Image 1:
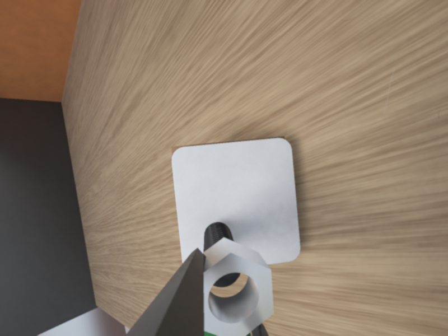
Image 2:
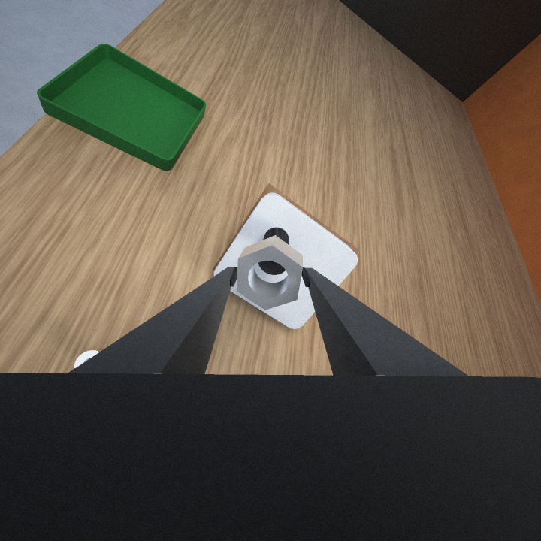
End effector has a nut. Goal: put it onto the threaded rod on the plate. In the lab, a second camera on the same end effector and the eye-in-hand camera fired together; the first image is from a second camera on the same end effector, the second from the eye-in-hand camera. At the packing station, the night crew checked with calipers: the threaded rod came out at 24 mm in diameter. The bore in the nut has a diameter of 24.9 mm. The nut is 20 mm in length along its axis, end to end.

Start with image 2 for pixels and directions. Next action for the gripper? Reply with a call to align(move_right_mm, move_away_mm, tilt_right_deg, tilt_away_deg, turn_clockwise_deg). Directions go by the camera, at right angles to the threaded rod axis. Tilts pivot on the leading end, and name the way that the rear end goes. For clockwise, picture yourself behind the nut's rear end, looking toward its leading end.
align(1.0, -1.8, 3, -4, 0)
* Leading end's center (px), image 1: [226, 275]
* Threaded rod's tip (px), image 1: [222, 269]
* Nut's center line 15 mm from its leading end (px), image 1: [231, 291]
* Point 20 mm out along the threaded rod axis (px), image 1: [224, 288]
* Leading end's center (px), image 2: [271, 266]
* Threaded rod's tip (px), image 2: [274, 260]
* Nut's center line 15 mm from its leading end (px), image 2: [269, 275]
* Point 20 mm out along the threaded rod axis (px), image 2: [273, 270]
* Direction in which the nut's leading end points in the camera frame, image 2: [0.11, -0.41, 0.90]
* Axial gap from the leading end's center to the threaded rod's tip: 8.0 mm
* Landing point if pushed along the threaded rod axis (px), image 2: [272, 262]
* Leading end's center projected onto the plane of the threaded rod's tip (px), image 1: [225, 268]

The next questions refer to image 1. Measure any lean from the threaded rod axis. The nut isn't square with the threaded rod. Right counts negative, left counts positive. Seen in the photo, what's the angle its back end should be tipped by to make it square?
5°

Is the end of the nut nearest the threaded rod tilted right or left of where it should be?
left
